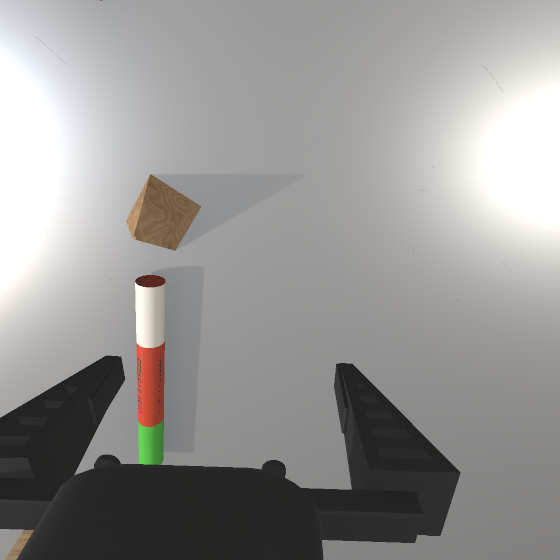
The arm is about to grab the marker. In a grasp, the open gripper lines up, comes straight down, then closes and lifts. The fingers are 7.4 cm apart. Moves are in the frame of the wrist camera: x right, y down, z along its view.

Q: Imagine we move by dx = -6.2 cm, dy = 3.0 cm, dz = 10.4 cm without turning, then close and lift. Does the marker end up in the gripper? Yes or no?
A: Yes

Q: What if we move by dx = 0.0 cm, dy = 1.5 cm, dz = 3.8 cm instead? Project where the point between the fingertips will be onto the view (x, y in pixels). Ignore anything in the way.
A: (240, 383)

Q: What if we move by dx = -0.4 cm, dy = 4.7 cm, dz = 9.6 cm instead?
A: (243, 409)

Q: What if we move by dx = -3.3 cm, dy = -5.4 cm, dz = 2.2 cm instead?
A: (156, 227)

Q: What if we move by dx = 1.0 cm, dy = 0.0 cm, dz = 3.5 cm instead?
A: (262, 352)
